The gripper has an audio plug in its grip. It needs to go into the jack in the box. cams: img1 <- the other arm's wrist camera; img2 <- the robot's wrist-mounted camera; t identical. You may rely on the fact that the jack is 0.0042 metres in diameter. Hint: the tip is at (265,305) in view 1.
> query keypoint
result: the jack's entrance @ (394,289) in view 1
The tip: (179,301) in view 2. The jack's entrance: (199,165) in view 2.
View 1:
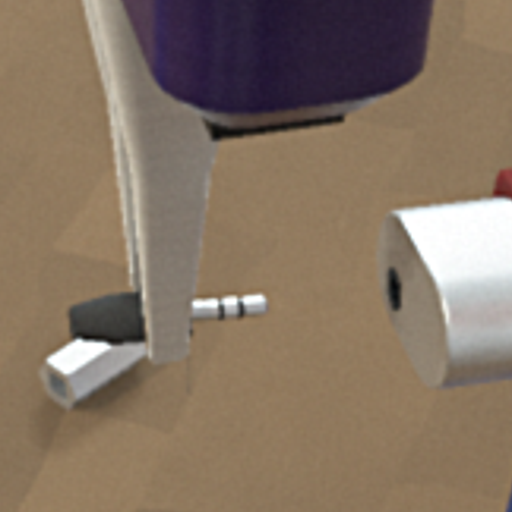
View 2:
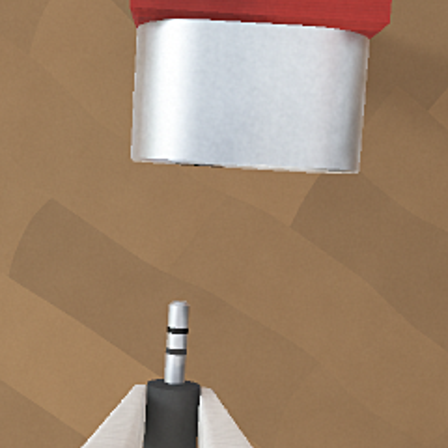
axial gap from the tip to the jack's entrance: 23 mm
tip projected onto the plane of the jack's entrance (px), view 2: (187,164)
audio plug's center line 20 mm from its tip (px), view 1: (153,315)
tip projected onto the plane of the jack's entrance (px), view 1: (389,289)
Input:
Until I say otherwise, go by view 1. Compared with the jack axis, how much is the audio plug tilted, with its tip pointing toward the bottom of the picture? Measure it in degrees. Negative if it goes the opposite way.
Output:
2
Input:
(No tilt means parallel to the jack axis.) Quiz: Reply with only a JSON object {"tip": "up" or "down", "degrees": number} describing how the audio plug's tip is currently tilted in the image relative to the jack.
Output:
{"tip": "down", "degrees": 2}
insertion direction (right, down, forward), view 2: [0.06, -0.99, -0.10]
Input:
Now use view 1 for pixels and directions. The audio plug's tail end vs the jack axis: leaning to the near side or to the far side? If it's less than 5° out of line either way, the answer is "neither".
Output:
neither
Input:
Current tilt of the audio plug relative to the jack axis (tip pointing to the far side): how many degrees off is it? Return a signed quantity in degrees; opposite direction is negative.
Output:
1
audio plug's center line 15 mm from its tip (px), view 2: (173,390)
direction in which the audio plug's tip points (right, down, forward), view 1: [0.99, -0.10, 0.13]
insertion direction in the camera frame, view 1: [0.99, -0.13, 0.11]
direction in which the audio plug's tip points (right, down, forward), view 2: [0.07, -1.00, -0.06]
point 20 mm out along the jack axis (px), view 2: (191,287)
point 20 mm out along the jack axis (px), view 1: (283,303)
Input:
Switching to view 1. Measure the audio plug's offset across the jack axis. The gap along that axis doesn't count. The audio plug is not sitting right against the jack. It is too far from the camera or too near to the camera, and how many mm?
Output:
Too far from the camera, by 2 mm.
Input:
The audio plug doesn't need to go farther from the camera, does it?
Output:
No, it doesn't.
